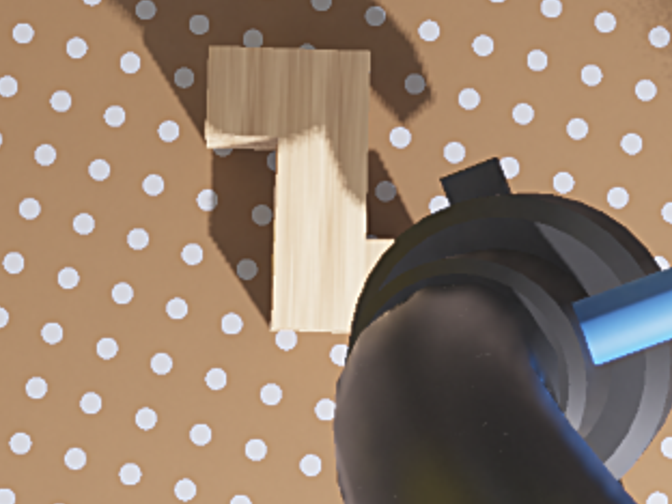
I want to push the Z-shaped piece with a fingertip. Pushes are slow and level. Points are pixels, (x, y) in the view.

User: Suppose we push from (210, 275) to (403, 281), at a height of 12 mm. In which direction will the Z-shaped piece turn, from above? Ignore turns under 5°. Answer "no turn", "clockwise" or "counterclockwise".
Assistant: counterclockwise
